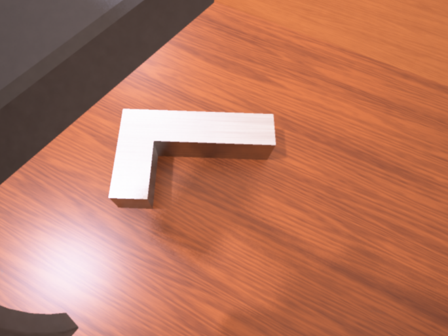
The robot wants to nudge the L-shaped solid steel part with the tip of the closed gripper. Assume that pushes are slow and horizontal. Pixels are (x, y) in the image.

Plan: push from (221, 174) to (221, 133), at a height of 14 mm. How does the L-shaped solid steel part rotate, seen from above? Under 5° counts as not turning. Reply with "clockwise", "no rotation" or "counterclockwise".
counterclockwise
